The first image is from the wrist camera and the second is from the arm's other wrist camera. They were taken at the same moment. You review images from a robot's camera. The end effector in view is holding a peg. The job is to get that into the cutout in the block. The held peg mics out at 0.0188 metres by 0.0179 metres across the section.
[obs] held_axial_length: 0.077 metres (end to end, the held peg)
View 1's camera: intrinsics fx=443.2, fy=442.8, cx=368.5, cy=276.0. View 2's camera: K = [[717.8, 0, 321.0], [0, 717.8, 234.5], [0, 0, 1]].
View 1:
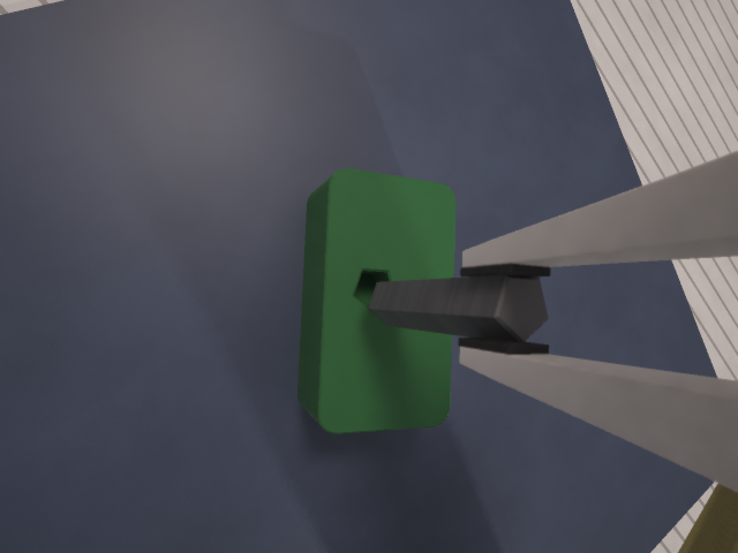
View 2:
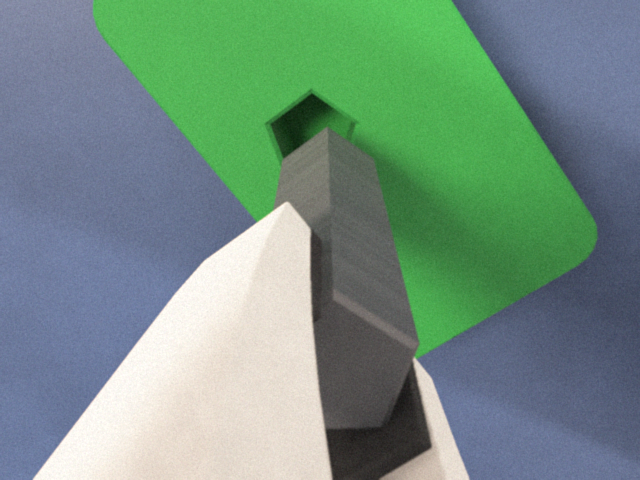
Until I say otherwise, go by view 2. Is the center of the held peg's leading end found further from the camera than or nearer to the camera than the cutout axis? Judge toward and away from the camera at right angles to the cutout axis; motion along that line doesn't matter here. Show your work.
View 2: tip at (328, 172), cutout at (312, 138)
View 1: tip at (387, 302), cutout at (375, 289)
Let g be the gap along the axis, d the offset away from view 2's camera, and s the offset to the right in view 2
s ≈ 4.5 mm
In view 2 it looks 6.1 mm out along the axis: 0.29 g + 0.96 d - 0.05 s = 6.1
In view 1 it looks 5.1 mm out along the axis: 0.38 g - 0.72 d + 0.58 s = 5.1
Solving: g = 12.1 mm, d = 2.9 mm
=> Further

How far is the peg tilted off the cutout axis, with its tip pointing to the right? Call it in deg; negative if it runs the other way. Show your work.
Tip at (328, 172)
50 mm back along its center line: (331, 270)
If it were straight, that would be at (313, 282)
The difference has a component of 15.4 px to the right
At about 6.87 px/mm, that's 15.4 / 6.87 = 2.2 mm
Its back end leans asin(2.2 / 50) = 3° that way, so its tip points to the left
=> -3

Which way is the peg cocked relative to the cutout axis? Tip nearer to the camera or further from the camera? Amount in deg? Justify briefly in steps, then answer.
If it were straight, the peg would be seen about 19° from end-on
It's seen about 17° from end-on
Its back end leans 19 - 17 = 2° nearer to the camera, so its tip points further from the camera
=> Further, 2°

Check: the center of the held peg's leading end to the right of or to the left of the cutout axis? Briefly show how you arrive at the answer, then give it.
Tip at (328, 172), cutout at (312, 138)
Gap along the axis ≈ 12.2 mm
Pushed straight in, it lands at (330, 154)
Its miss has a component of 20.1 px to the right
Scale that way ≈ 4.46 px/mm
Offset = 20.1 / 4.46 = 4.5 mm
=> Right
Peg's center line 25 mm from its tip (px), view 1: (419, 303)
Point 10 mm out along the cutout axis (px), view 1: (383, 289)
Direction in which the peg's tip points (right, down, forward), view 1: [-0.42, 0.04, 0.90]
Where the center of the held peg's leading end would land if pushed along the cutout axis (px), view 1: (376, 301)
